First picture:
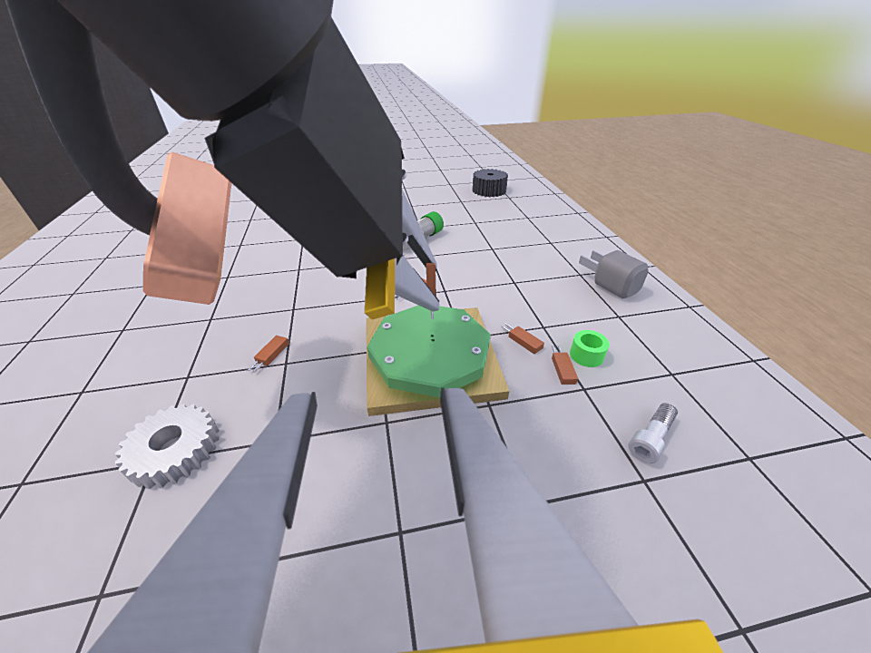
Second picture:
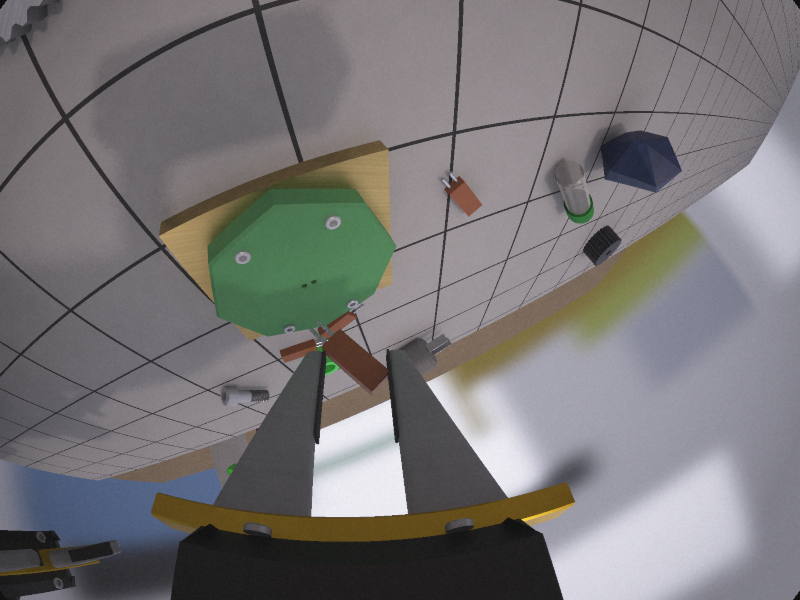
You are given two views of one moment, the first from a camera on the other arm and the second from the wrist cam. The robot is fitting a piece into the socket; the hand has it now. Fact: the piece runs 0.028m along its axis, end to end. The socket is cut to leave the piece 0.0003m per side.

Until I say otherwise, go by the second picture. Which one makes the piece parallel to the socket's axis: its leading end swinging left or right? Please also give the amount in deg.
25 degrees right

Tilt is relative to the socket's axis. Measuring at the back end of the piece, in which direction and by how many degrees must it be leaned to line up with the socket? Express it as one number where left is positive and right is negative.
+25°

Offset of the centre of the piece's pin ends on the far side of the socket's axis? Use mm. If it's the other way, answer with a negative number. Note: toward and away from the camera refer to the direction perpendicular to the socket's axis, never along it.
0

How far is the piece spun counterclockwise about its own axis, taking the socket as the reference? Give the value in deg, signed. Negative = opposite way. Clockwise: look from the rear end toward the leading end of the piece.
-5

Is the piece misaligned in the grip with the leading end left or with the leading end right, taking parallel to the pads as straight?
Left

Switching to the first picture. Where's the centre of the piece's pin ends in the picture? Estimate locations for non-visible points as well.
(432, 318)

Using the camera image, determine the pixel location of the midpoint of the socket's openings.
(432, 337)

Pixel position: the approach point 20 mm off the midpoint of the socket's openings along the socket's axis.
(432, 308)

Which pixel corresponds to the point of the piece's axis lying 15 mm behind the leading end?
(431, 288)

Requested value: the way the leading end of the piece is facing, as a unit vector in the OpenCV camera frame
[0.03, 0.97, 0.26]

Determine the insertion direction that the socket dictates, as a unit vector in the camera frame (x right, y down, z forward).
[0.01, 0.77, 0.64]

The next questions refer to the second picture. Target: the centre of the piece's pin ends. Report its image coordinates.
(314, 325)

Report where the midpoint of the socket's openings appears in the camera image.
(309, 284)

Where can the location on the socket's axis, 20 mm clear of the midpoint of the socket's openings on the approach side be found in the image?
(327, 333)

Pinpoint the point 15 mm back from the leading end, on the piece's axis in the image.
(349, 356)

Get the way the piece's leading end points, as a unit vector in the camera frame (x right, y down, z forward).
[-0.77, -0.57, 0.30]

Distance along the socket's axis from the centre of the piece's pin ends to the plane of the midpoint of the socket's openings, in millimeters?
16 mm

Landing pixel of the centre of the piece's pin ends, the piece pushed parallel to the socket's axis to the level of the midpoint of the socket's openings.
(301, 286)

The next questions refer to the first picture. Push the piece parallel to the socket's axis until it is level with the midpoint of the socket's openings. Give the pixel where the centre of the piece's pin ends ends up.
(432, 341)

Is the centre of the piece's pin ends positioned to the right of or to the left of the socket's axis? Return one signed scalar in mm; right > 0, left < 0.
0
